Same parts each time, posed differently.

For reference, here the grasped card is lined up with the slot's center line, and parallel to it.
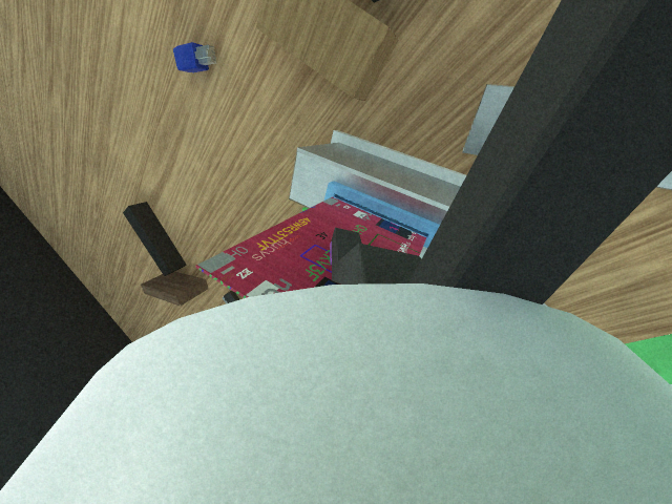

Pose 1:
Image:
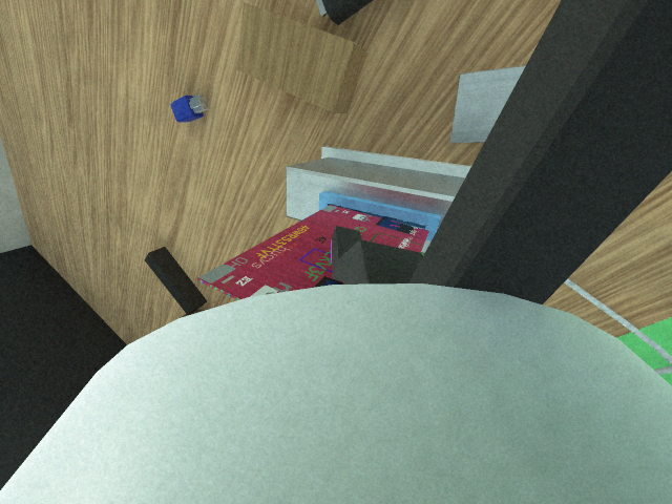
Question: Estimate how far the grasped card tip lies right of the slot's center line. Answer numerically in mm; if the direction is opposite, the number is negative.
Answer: +2.6

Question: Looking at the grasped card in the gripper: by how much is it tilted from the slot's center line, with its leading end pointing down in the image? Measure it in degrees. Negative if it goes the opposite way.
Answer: 0

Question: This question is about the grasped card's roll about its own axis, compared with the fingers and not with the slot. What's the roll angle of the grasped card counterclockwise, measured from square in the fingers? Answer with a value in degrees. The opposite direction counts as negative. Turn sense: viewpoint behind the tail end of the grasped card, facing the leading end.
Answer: +9
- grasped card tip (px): (376, 217)
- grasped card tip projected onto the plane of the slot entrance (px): (377, 216)
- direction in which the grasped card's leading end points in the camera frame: [0.45, -0.39, 0.81]
